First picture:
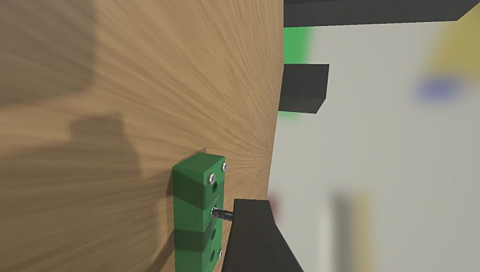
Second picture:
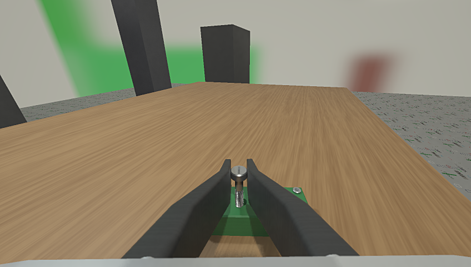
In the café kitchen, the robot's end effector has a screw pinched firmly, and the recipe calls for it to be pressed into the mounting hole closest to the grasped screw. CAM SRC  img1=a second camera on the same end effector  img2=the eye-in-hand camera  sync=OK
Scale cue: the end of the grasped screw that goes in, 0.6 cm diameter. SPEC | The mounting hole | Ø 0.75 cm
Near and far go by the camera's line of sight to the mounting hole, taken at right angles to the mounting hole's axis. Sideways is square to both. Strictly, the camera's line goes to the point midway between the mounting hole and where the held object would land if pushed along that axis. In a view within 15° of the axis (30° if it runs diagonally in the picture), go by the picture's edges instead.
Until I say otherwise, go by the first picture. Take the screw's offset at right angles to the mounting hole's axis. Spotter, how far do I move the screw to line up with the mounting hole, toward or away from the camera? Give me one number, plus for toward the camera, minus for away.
-3 mm
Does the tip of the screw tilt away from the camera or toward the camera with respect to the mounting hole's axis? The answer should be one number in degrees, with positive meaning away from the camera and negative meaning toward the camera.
0
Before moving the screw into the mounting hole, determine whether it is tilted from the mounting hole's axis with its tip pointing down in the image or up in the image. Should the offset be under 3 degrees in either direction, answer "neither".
neither
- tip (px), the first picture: (212, 211)
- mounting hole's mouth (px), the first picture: (214, 211)
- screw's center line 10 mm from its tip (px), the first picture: (227, 215)
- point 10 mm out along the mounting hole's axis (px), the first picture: (228, 215)
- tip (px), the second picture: (239, 204)
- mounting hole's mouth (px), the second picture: (241, 201)
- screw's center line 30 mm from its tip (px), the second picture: (238, 171)
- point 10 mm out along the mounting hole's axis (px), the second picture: (241, 191)
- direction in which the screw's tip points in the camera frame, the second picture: [0.01, 0.90, 0.43]
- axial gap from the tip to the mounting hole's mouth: 0.000 m
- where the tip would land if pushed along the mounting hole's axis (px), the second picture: (239, 204)
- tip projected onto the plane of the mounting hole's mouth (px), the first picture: (212, 211)
